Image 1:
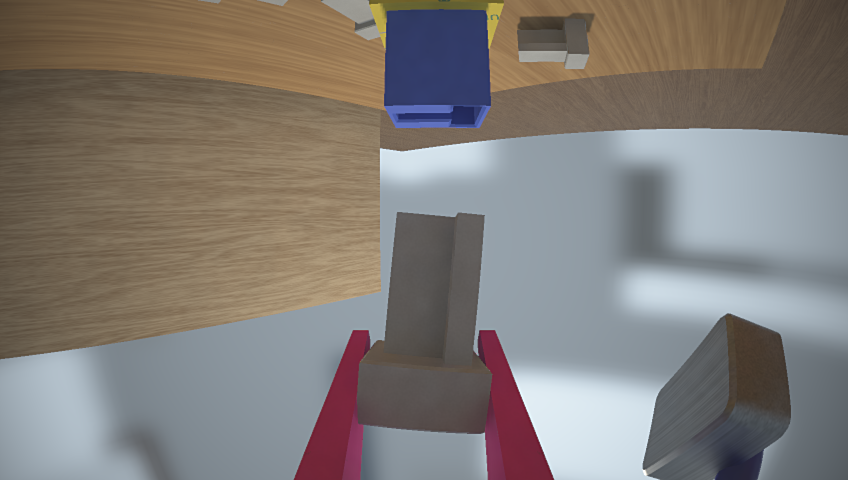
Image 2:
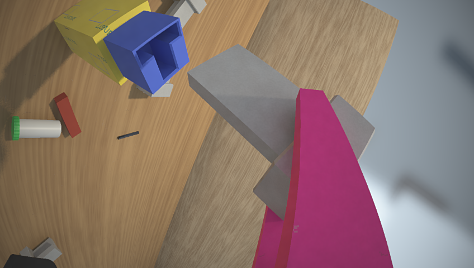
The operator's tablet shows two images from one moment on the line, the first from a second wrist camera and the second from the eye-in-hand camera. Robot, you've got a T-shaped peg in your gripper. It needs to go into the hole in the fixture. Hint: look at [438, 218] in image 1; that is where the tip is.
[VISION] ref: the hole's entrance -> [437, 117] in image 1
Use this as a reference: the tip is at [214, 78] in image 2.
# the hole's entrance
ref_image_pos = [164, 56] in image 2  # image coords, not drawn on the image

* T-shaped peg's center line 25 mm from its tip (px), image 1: [431, 286]
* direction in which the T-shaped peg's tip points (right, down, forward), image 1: [0.09, -0.99, 0.12]
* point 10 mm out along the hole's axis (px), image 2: [176, 61]
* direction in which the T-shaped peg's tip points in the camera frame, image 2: [-0.70, -0.66, 0.28]
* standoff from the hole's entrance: 37.5 mm
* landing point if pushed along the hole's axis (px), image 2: [164, 56]
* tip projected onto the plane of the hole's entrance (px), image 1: [437, 117]
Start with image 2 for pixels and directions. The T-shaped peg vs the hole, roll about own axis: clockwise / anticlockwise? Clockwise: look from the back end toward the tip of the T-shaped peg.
clockwise
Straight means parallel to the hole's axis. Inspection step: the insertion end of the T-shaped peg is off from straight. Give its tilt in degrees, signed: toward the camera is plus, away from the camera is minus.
-3°
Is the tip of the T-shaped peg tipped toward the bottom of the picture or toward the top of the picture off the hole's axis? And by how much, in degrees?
up, 13°
